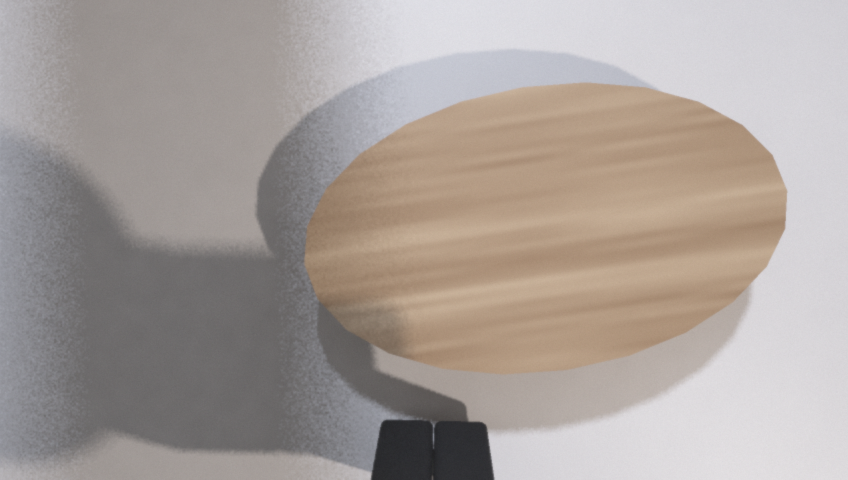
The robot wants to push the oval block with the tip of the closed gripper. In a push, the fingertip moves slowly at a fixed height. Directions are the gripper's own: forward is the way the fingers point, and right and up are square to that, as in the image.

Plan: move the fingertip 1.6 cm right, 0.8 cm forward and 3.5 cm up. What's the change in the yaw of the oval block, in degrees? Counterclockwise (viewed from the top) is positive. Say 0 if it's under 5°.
0
